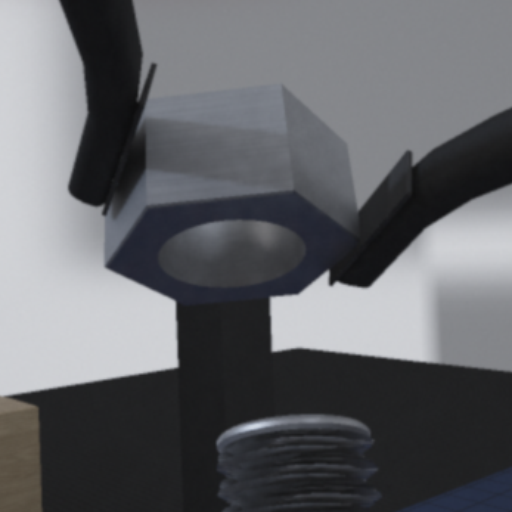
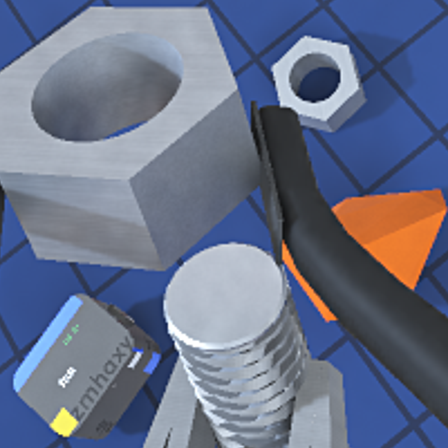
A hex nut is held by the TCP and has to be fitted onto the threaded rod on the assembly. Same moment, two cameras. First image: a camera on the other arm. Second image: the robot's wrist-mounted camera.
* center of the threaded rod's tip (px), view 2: (223, 291)
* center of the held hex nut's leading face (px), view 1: (231, 256)
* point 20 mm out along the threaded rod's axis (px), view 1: (277, 289)
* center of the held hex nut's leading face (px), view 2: (141, 173)
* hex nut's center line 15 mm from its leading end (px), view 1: (225, 167)
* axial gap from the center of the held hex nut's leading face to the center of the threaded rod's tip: 25.7 mm
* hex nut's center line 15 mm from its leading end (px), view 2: (111, 95)
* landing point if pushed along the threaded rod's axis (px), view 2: (186, 289)
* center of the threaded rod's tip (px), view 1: (292, 434)
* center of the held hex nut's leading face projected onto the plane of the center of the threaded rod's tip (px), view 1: (244, 438)
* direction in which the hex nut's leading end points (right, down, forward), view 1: [0.05, 0.87, -0.49]
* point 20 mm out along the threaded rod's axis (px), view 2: (191, 201)
